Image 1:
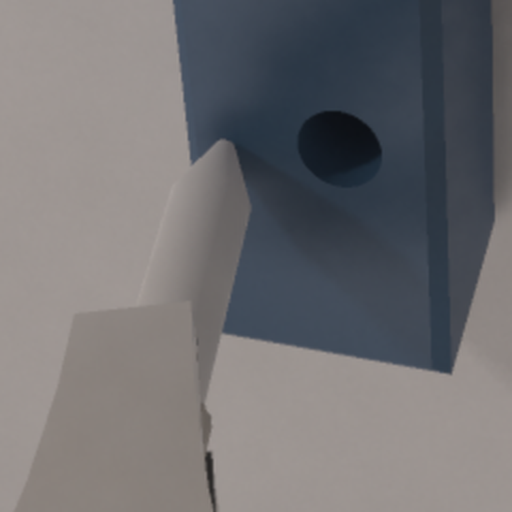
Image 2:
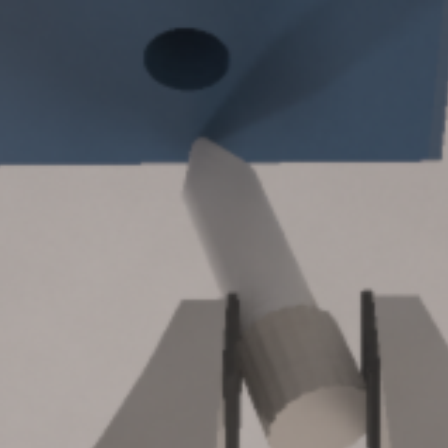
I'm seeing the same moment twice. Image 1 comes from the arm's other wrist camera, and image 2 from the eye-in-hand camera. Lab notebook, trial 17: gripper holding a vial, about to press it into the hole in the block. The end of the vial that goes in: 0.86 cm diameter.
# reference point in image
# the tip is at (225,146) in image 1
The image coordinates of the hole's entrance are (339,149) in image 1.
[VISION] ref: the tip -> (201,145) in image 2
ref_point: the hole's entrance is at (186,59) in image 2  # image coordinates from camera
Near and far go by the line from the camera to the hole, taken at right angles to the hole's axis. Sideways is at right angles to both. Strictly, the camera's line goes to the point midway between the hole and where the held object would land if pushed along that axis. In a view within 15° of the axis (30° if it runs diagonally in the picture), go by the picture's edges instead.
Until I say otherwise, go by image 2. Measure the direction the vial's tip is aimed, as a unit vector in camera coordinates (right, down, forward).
[-0.30, -0.67, 0.68]
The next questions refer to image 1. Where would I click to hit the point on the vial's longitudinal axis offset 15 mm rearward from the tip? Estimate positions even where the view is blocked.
(195,257)
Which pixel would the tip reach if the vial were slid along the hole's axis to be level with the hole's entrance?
(226,144)
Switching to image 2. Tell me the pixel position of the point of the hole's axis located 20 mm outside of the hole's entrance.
(181,200)
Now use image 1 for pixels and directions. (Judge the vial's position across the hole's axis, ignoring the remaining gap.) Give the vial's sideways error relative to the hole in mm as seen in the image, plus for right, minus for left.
-10.5 mm
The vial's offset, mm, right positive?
-10.5 mm
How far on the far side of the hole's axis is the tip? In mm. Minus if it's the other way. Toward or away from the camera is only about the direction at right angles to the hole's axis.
7.4
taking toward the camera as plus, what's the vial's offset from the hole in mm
-7.4 mm
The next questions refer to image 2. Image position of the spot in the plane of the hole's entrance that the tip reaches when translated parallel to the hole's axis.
(201,142)
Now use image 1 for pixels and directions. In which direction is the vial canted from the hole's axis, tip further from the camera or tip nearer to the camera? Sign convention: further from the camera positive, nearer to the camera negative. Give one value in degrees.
-12
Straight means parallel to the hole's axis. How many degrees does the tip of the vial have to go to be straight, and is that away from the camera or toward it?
12°, away from the camera
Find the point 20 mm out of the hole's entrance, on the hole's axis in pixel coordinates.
(281,259)
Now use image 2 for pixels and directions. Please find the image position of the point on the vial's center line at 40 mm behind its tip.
(312,402)
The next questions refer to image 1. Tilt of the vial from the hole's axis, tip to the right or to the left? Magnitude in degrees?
left, 14 deg
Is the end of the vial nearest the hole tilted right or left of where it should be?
left
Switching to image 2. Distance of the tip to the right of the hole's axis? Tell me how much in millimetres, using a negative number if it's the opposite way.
1.9
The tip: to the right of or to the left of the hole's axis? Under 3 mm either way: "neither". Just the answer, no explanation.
neither
